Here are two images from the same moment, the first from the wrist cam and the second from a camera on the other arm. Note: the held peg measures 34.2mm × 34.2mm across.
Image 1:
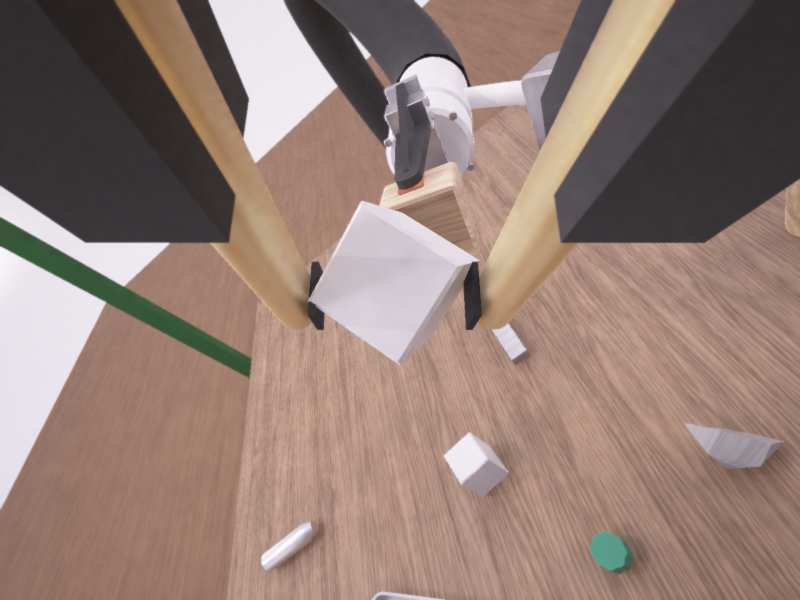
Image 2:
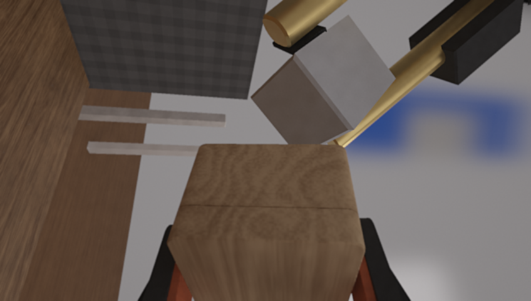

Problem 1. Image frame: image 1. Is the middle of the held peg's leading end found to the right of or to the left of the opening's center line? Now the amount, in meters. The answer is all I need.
Left, 0.0033 m

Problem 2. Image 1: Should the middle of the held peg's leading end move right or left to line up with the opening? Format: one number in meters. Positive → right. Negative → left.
0.0033

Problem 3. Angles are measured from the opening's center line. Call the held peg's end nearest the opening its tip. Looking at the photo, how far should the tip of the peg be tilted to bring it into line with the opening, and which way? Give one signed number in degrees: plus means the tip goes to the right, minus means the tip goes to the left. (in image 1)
-12.8°

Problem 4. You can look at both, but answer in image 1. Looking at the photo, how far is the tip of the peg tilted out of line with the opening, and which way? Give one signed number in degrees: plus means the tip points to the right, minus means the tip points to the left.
12.8°

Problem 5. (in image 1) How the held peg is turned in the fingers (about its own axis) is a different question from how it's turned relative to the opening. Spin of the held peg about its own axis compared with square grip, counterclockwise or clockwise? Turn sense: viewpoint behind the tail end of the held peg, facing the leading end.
Clockwise

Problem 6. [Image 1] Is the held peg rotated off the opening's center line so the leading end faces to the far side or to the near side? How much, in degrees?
Far side, 30.7°

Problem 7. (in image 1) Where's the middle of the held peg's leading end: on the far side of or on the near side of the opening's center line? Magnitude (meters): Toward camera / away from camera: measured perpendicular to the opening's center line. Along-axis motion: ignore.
Near side, 0.0062 m
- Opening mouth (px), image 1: (429, 235)
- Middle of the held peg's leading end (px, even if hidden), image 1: (417, 275)
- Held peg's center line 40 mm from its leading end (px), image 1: (384, 283)
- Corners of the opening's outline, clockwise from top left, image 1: (380, 215), (452, 189), (476, 254), (409, 274)
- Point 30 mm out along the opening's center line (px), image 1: (426, 271)
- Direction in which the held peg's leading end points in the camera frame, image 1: [0.29, -0.12, 0.95]
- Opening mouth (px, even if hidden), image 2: (272, 193)
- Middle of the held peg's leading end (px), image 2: (295, 113)
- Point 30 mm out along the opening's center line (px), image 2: (276, 130)
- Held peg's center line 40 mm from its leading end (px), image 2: (341, 70)
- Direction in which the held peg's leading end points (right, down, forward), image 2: [-0.59, 0.57, -0.57]
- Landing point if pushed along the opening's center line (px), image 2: (296, 194)
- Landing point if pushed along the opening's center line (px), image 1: (423, 222)

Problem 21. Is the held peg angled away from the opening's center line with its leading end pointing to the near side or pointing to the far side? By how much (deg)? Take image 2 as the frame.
Far side, 2.0°
